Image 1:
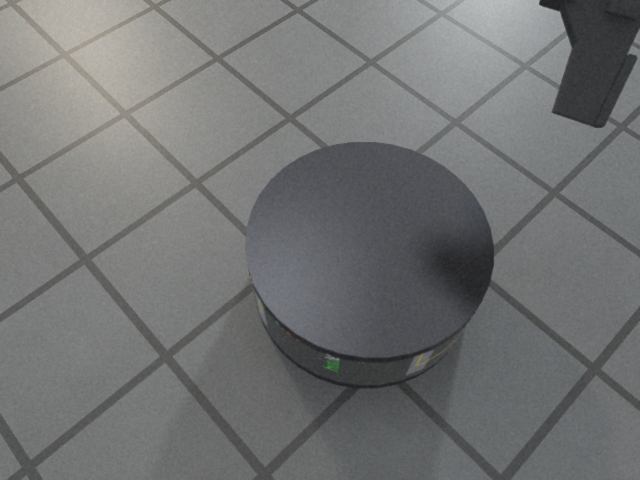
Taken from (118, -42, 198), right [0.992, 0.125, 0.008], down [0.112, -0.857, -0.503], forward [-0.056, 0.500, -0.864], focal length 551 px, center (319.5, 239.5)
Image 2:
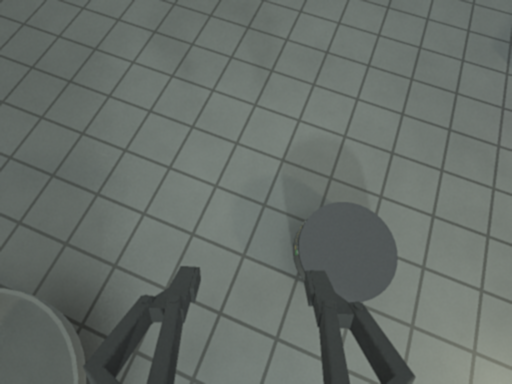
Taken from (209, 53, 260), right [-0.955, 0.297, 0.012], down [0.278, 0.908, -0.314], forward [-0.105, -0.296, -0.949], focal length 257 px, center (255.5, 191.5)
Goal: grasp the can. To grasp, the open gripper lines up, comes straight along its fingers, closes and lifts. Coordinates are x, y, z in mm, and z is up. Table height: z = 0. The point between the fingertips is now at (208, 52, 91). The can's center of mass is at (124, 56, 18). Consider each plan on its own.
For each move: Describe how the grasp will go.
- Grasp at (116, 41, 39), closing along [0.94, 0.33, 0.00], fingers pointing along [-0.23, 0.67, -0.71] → The fingers miss it, and close on air.
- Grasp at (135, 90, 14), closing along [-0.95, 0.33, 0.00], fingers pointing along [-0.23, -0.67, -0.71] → It slips out as the fingers close.
